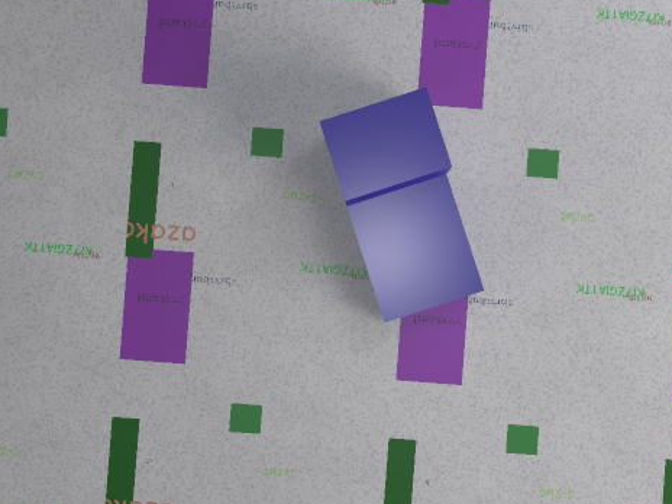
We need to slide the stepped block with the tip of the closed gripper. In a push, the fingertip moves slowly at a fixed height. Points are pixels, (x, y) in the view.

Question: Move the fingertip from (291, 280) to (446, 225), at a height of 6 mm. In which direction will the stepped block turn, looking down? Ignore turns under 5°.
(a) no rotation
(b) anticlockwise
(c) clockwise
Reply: b
